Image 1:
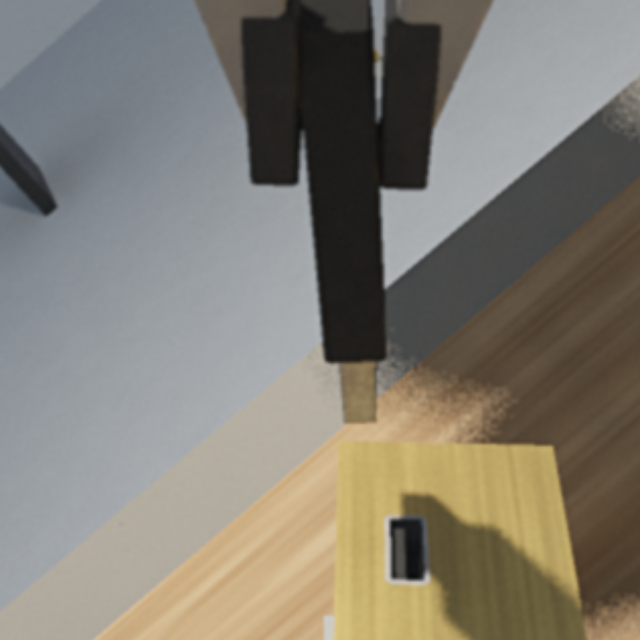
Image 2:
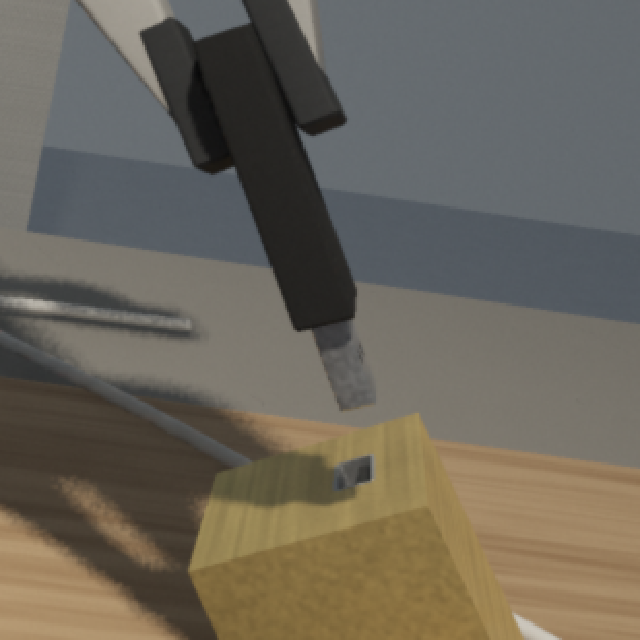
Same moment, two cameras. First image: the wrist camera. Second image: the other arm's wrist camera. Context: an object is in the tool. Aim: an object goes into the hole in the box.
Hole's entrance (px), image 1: [406, 549]
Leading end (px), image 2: [358, 397]
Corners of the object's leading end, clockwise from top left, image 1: [344, 371], [376, 370], [377, 424], [343, 425]

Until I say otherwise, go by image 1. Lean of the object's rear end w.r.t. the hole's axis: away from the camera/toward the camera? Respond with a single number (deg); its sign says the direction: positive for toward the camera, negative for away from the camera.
+1
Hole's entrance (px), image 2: [354, 472]
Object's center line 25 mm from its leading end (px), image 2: [294, 222]
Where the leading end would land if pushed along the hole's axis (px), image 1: [357, 473]
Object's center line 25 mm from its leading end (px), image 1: [349, 235]
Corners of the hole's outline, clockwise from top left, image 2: [338, 464], [370, 455], [370, 481], [337, 490]
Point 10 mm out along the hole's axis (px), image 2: [324, 408]

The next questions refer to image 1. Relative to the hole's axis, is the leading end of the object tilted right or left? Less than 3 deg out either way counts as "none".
Right
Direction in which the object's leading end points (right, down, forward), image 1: [0.04, 0.70, 0.72]
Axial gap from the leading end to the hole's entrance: 13.9 mm

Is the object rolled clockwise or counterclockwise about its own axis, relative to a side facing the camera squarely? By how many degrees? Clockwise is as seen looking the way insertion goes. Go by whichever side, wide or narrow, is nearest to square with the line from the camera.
2 deg clockwise

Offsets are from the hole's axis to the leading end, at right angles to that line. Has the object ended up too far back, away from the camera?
Yes

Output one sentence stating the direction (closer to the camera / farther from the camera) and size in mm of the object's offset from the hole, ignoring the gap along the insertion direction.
The object is 15.2 mm farther from the camera.
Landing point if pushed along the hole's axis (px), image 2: [403, 493]
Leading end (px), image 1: [360, 397]

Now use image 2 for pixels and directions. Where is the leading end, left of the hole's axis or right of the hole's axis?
Right

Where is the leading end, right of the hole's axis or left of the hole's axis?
Right
